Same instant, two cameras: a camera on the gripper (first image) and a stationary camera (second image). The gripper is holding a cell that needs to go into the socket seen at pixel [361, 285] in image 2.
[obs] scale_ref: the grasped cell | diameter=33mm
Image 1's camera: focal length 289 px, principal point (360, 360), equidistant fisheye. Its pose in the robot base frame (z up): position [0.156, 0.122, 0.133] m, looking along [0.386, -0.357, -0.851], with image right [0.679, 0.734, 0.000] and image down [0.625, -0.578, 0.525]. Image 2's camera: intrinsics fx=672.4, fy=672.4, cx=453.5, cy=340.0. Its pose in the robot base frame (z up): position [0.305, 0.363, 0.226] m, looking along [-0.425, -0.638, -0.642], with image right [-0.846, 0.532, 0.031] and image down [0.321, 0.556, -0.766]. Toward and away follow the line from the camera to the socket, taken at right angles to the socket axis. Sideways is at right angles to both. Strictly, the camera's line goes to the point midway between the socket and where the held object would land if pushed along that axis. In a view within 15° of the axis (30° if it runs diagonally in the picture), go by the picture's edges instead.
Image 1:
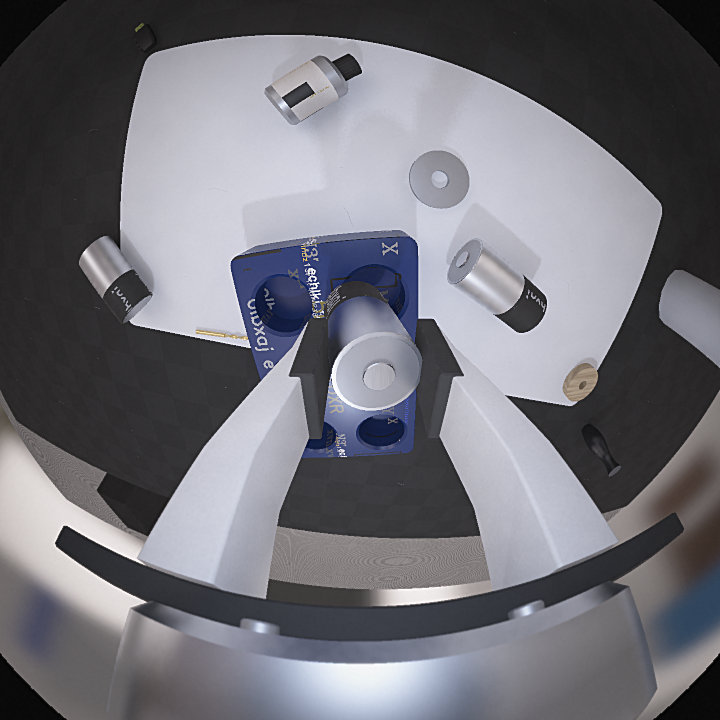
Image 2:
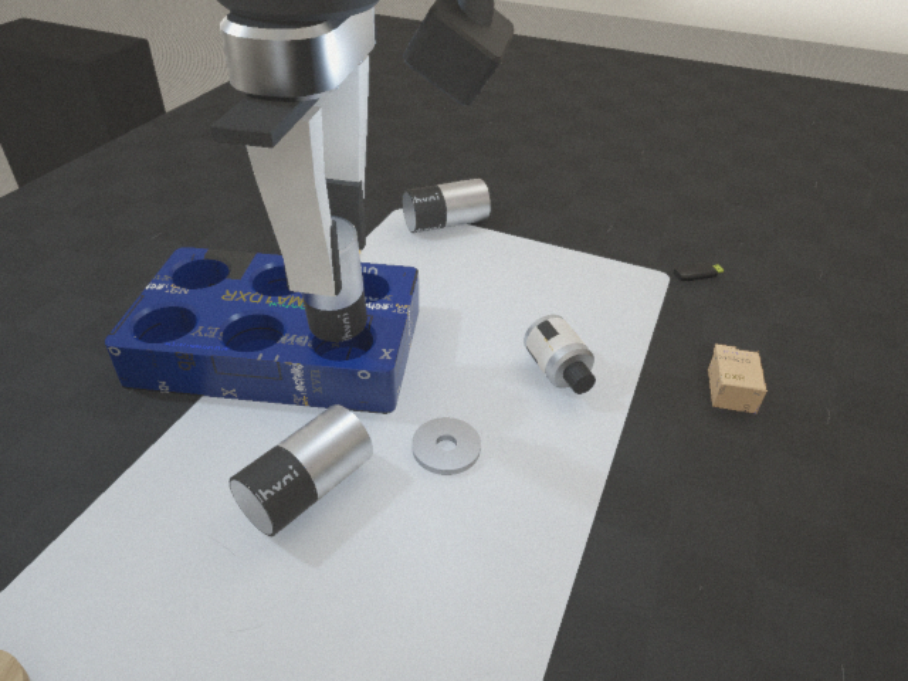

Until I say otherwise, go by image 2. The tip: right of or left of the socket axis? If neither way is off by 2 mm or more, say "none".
left
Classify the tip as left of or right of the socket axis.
left
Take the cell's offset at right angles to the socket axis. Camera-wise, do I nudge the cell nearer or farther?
farther
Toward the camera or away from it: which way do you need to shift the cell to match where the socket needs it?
Away
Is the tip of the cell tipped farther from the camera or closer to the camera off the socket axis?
farther
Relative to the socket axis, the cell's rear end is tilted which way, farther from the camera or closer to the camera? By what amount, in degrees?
closer, 8.2°
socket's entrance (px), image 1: (282, 306)
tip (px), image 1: (355, 310)
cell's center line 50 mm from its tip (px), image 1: (372, 359)
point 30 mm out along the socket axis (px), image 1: (267, 330)
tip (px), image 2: (337, 320)
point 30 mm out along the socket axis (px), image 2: (358, 243)
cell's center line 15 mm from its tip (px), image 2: (334, 301)
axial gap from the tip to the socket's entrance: 3.8 mm
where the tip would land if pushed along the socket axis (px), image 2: (338, 325)
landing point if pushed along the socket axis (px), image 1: (355, 308)
